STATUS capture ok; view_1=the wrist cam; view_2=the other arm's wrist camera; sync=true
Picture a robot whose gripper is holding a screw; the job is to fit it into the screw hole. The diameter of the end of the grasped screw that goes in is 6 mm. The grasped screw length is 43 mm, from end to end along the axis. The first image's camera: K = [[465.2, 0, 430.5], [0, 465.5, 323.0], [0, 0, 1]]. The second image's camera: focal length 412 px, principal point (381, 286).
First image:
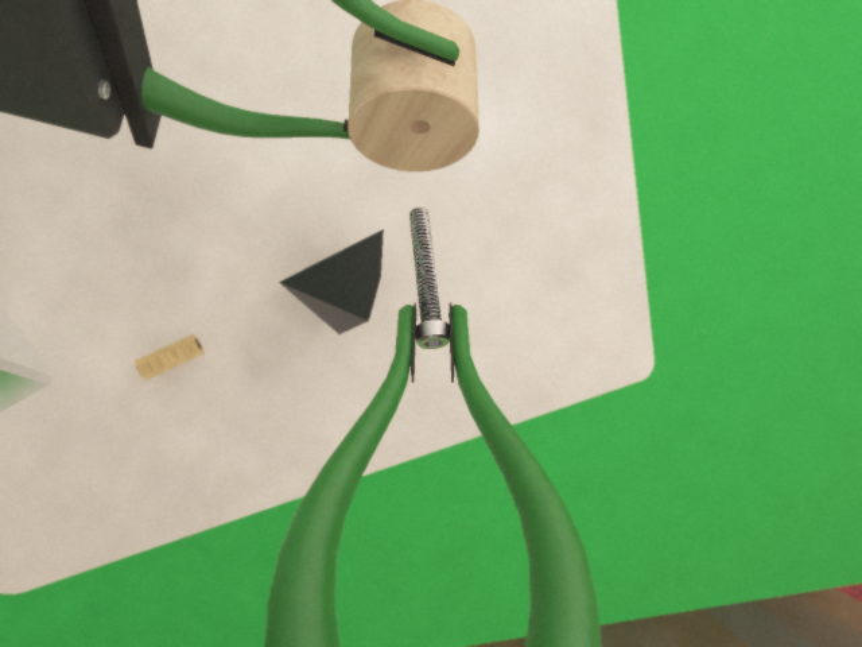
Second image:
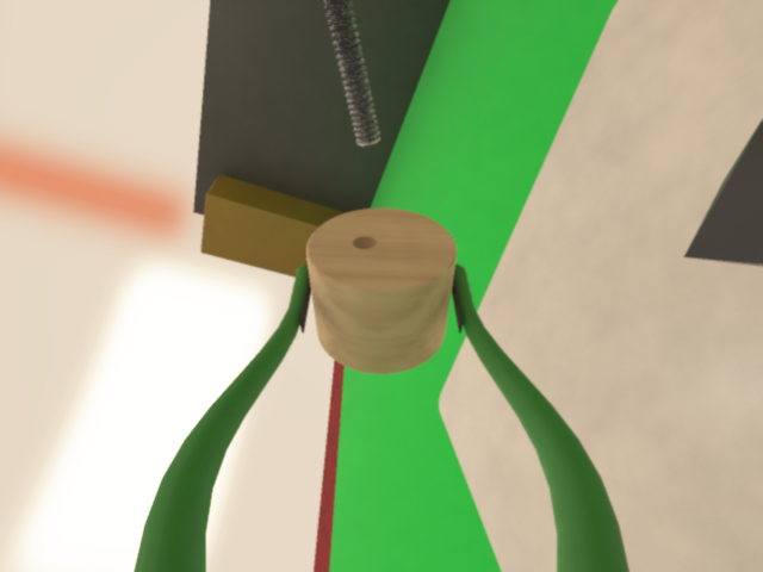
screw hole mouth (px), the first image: (420, 127)
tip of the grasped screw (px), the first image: (418, 212)
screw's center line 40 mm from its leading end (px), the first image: (432, 333)
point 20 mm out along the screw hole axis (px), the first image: (420, 184)
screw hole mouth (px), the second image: (364, 242)
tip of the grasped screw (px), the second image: (368, 141)
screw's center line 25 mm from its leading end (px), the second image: (341, 19)
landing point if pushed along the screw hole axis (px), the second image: (370, 242)
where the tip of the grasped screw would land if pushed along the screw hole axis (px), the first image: (418, 130)
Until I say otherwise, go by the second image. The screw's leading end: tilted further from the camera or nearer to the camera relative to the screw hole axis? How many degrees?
nearer, 1.8°
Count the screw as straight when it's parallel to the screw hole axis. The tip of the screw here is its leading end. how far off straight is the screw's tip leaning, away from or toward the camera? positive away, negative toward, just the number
-1.8°
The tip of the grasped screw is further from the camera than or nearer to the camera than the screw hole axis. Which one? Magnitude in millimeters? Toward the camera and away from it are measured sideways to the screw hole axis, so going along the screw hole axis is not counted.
further, 0.1 mm
